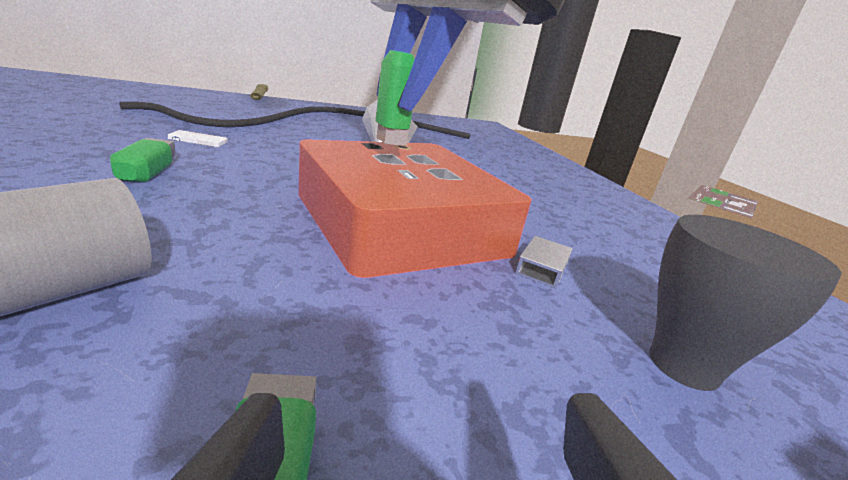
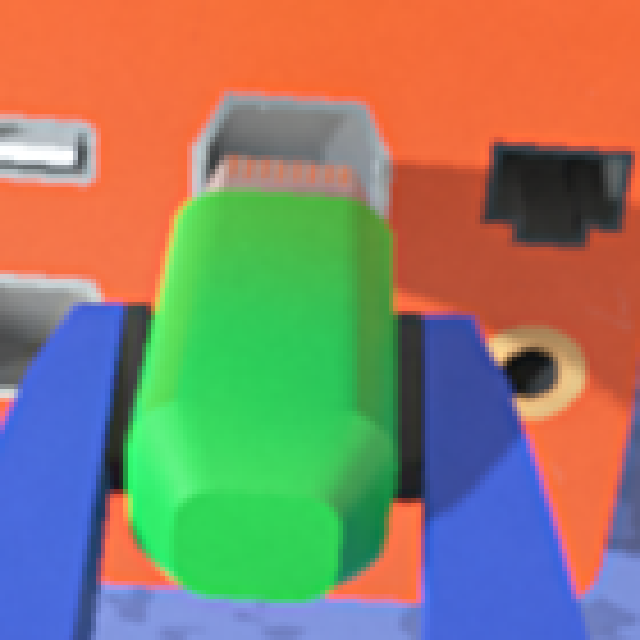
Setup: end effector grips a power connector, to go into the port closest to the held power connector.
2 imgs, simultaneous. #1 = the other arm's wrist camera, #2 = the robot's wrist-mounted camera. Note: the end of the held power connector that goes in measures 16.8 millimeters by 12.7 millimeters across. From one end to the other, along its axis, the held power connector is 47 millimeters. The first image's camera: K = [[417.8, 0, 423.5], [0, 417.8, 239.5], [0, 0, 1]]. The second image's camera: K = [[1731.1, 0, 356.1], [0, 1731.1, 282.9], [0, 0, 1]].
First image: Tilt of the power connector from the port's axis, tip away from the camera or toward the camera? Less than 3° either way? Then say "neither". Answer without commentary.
neither
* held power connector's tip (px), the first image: (390, 141)
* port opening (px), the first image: (388, 159)
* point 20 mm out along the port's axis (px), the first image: (392, 124)
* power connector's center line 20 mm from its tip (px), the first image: (394, 105)
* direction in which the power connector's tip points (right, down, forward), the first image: [-0.16, 0.89, 0.43]
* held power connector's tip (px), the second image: (286, 220)
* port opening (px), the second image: (291, 168)
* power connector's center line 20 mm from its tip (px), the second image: (275, 336)
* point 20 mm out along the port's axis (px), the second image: (281, 271)
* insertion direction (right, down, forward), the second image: [0.01, -0.52, 0.86]
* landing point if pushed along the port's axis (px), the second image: (291, 168)
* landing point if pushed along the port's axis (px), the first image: (388, 159)
